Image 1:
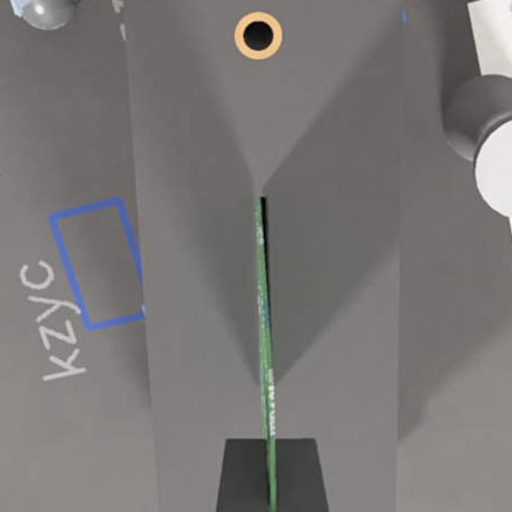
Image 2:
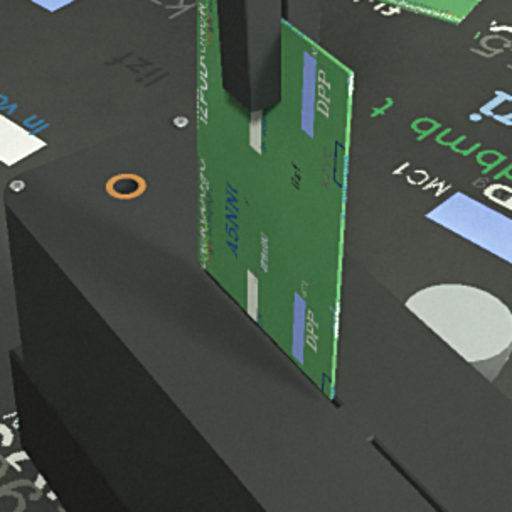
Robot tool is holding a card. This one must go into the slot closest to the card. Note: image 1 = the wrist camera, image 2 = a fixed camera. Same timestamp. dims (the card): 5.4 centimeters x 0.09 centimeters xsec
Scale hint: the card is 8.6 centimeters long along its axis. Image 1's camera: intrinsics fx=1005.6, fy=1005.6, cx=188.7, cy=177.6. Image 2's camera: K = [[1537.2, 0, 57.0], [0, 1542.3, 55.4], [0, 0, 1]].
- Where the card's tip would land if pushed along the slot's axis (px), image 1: (260, 299)
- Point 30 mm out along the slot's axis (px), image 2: (268, 233)
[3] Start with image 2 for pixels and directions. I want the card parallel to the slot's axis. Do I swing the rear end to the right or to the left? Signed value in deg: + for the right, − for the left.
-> -1
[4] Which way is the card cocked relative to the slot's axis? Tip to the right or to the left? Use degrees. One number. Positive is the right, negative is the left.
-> -1
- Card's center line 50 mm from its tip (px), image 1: (267, 414)
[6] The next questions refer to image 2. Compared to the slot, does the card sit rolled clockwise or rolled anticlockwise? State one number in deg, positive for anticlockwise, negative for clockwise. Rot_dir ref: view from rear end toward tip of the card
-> 0
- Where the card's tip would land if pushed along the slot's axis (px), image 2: (262, 333)
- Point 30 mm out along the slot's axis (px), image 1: (267, 361)
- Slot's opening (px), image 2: (268, 332)
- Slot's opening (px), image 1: (266, 301)
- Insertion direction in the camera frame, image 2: [0.08, 0.83, 0.55]
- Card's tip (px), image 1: (260, 303)
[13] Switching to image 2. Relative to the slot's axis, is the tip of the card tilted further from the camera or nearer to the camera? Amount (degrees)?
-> Nearer, 1°
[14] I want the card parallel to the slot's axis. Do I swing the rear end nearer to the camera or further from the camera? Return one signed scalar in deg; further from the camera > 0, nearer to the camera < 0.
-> -1
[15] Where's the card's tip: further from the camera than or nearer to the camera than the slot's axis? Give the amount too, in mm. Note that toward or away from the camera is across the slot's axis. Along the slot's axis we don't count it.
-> Nearer, 0.3 mm
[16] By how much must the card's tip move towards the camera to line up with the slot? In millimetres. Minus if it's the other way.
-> -0.3
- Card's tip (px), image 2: (262, 326)
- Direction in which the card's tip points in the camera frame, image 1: [0.04, -0.31, 0.95]
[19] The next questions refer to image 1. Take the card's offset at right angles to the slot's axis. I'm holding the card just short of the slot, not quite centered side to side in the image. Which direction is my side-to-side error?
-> Leftward.
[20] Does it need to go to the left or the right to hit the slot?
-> right
